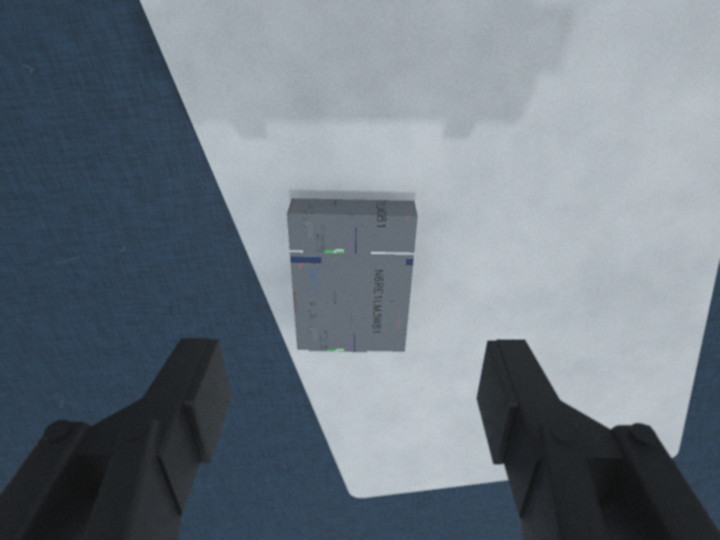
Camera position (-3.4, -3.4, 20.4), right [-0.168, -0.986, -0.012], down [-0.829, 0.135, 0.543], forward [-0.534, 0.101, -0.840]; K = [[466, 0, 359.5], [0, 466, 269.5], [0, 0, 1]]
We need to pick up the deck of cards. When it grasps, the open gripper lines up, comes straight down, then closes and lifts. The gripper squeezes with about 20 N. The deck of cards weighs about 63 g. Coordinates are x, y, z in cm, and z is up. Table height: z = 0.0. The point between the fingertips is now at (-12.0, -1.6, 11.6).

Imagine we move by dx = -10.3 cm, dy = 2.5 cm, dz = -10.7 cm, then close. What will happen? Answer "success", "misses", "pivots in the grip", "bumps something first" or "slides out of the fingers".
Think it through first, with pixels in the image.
Open fingertips: (289, 367) and (404, 368)
Their height above the table: 0.9 cm
Way in: clear.
Between the pads: nothing. They close 0.8 cm to the side of it.
Answer: misses
